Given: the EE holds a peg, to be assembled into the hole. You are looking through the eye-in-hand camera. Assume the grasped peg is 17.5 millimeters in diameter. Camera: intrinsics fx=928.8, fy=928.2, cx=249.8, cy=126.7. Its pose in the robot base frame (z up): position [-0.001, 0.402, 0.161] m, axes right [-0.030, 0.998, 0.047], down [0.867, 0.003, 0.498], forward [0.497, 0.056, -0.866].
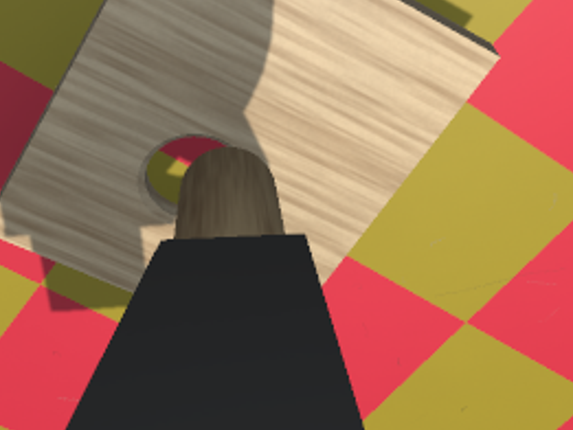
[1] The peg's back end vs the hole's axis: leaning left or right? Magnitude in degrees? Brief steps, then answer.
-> Tip at (228, 189)
20 mm back along its center line: (229, 228)
If it were straight, that would be at (231, 257)
The difference has a component of 1.5 px left
At about 6.11 px/mm, that's 1.5 / 6.11 = 0.2 mm
Its back end leans asin(0.2 / 20) = 1° that way, so its tip points right
=> 1° left
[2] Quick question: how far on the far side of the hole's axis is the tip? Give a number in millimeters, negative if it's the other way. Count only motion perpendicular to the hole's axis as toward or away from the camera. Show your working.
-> Tip at (228, 189), hole at (194, 183)
Gap along the axis ≈ 3.3 mm
Pushed straight in, it lands at (227, 180)
Its miss has a component of 2.2 px toward the camera
Scale that way ≈ 4.49 px/mm
Offset = 2.2 / 4.49 = 0.5 mm
=> -0.5
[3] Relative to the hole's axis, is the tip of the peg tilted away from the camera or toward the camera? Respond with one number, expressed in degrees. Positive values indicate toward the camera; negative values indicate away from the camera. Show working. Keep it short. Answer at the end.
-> If it were straight, the peg would be seen about 34° from end-on
It's seen about 18° from end-on
Its back end leans 34 - 18 = 16° toward the camera, so its tip points away from the camera
=> -16
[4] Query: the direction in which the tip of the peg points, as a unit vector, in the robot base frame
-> [0.27, 0.02, -0.96]
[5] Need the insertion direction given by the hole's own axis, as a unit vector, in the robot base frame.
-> [0.00, 0.00, -1.00]
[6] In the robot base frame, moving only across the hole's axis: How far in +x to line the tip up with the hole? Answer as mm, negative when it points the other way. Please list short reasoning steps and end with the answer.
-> Move right ≈ -6.1 mm, along [-0.03, 1.00, 0.00]
Move away from the camera ≈ 0.5 mm, along [1.00, 0.03, 0.00]
x: -6.1 × -0.03 + 0.5 × 1.0 = 0.7 mm
=> 0.7
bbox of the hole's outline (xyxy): [144, 140, 244, 223]
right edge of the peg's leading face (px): (264, 189)
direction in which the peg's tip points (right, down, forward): [-0.03, -0.25, 0.97]
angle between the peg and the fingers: 13°
